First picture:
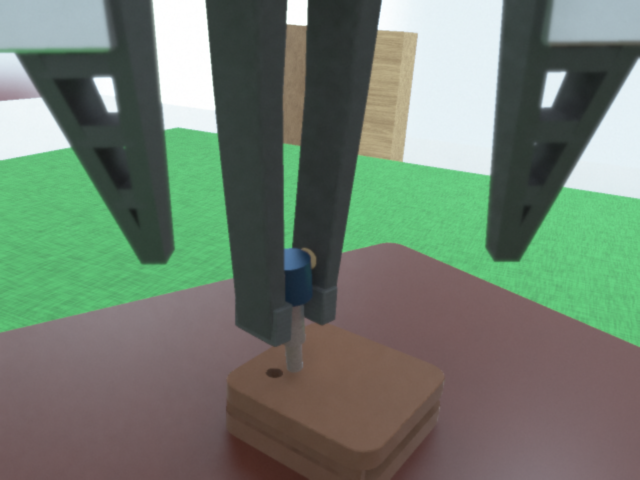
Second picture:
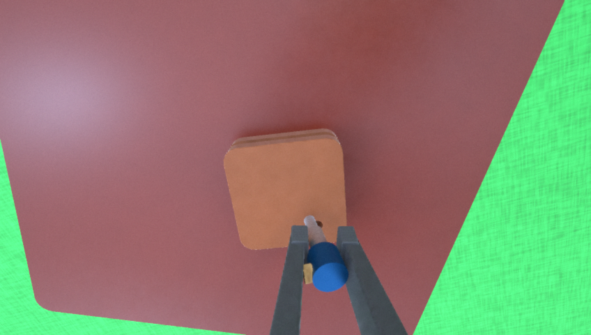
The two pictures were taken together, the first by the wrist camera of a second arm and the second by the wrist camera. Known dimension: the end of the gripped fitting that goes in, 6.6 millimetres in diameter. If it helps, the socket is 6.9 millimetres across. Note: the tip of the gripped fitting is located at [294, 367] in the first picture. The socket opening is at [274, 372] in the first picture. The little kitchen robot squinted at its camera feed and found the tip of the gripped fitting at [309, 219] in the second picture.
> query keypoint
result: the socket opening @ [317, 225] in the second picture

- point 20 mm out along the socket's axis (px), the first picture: [276, 328]
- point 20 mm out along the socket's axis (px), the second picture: [319, 245]
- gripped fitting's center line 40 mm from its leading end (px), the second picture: [325, 263]
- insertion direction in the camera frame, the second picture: [0.00, -0.39, 0.92]
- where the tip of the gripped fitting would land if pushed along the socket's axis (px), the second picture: [309, 217]
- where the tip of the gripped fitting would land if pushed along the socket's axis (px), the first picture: [294, 374]
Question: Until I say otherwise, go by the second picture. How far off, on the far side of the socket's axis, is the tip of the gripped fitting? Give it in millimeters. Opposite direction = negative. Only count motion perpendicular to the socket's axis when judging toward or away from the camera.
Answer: -7
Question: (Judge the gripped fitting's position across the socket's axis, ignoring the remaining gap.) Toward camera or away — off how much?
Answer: 7 mm toward the camera.
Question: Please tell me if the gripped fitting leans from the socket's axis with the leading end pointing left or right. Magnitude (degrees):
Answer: left, 8.4°
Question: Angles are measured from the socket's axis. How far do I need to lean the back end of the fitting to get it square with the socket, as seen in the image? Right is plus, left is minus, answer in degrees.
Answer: -8.4°
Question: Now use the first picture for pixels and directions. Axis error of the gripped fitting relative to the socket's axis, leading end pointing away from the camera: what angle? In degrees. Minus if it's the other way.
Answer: 6.1
